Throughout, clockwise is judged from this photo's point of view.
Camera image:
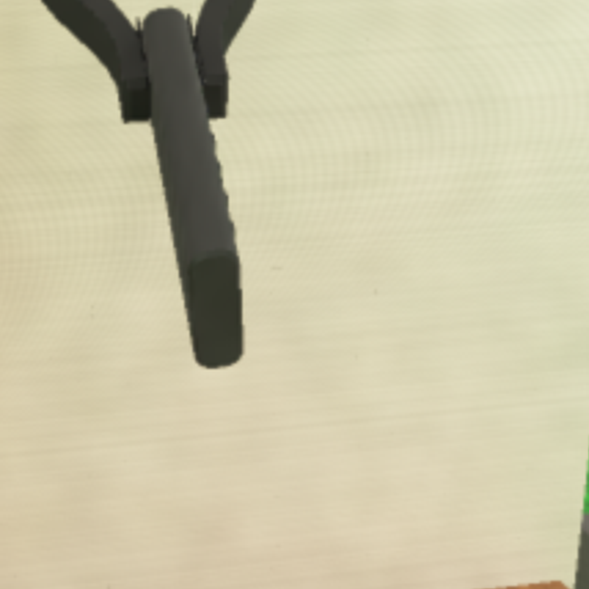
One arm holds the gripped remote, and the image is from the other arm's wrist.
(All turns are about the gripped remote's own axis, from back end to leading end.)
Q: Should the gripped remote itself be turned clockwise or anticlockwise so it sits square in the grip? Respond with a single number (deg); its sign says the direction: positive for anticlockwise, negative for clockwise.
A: -5
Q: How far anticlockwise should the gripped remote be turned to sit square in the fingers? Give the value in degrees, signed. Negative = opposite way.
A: -5
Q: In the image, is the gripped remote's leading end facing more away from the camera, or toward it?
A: Toward
